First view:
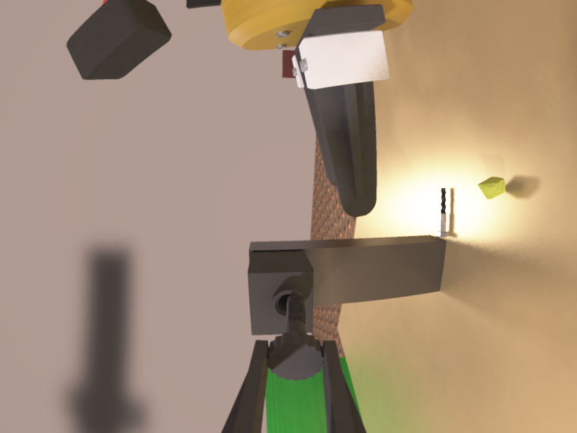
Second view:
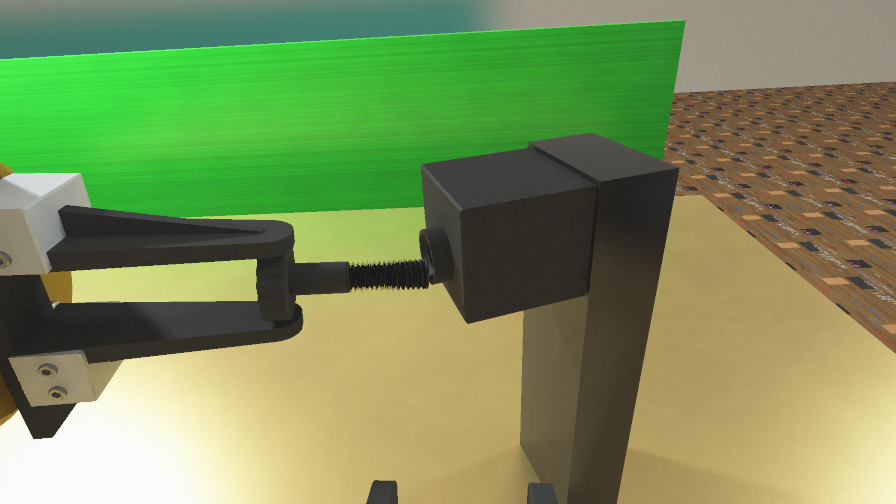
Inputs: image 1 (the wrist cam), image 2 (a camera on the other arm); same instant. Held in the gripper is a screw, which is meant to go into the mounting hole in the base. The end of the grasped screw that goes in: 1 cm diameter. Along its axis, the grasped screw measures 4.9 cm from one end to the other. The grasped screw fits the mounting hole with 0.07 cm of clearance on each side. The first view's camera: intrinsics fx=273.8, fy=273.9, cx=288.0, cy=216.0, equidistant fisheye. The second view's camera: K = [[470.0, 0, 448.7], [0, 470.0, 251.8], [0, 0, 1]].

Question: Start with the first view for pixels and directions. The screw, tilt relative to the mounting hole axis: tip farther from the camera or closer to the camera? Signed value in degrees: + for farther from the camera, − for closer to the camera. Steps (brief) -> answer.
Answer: Tip at [295, 300]
30 mm back along its center line: [295, 335]
If it were straight, that would be at [302, 327]
The difference has a component of 6.1 px farther from the camera
At about 1.77 px/mm, that's 6.1 / 1.77 = 3.4 mm
Its tail end leans asin(3.4 / 30) = 7° that way, so its tip points closer to the camera
Answer: -7

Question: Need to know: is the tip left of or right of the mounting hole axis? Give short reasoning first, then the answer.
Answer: Tip at [295, 300], mounting hole at [288, 304]
Gap along the axis ≈ 0.9 mm
Pushed straight in, it lands at [295, 299]
Its miss has a component of 8.5 px right
Scale that way ≈ 1.78 px/mm
Offset = 8.5 / 1.78 = 4.8 mm
Answer: Right

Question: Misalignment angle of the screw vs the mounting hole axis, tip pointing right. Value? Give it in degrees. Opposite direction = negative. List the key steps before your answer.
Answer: Tip at [295, 300]
30 mm back along its center line: [295, 335]
If it were straight, that would be at [302, 327]
The difference has a component of 8.6 px left
At about 2.17 px/mm, that's 8.6 / 2.17 = 4.0 mm
Its tail end leans asin(4.0 / 30) = 8° that way, so its tip points right
Answer: 8

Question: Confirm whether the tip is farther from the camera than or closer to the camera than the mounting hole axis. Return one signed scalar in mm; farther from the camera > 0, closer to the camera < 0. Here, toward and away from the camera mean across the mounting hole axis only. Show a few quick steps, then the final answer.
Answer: The first view: tip at [295, 300], mounting hole at [288, 304]
The second view: tip at [427, 273], mounting hole at [426, 257]
Let g be the gap along the axis, d the offset away from the first view's camera, and s the offset to the right in the first view
s ≈ 4.8 mm
In the first view it looks -1.6 mm out along the axis: 0.45 g + 0.89 d - 0.03 s = -1.6
In the second view it looks 0.8 mm out along the axis: 0.98 g + 0.19 d + 0.06 s = 0.8
Solving: g = 0.9 mm, d = -2.1 mm
Answer: -2.1
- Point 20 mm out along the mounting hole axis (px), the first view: [291, 322]
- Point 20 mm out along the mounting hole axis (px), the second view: [363, 269]
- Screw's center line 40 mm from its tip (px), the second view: [295, 279]
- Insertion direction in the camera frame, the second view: [0.95, -0.19, 0.24]
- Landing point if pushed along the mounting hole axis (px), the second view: [430, 273]
